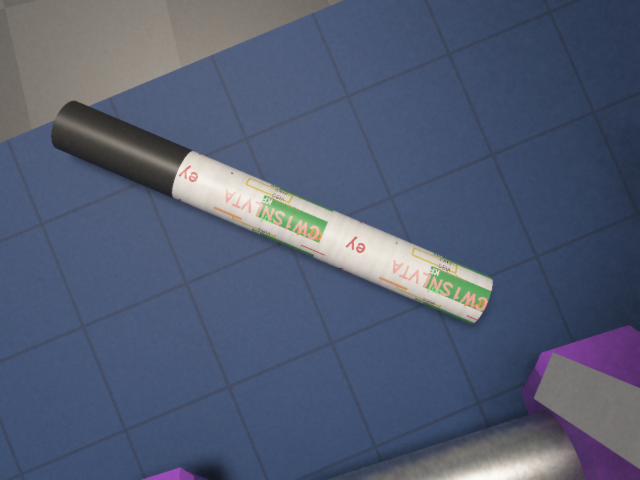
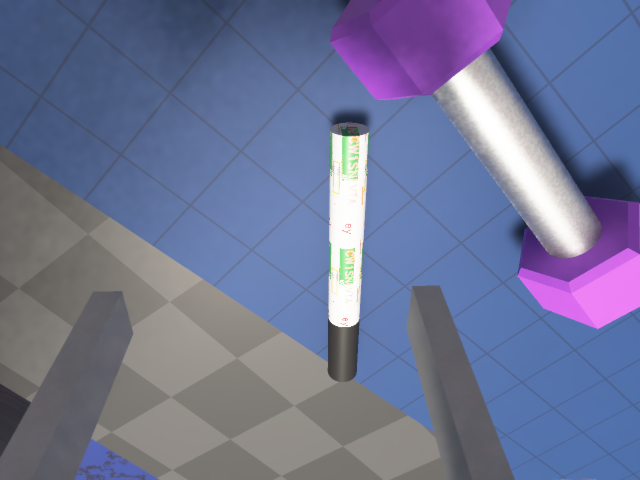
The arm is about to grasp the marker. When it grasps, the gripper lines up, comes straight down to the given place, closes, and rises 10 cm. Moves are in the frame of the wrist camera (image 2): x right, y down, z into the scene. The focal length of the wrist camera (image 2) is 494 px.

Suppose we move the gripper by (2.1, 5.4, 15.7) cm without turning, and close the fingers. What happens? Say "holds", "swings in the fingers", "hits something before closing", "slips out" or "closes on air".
holds

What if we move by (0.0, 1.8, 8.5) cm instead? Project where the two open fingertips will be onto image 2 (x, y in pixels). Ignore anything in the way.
(207, 323) and (372, 320)

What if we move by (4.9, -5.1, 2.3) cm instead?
(326, 123) and (558, 121)

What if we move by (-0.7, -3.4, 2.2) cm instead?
(134, 182) and (371, 180)

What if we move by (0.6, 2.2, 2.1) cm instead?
(179, 373) and (416, 368)
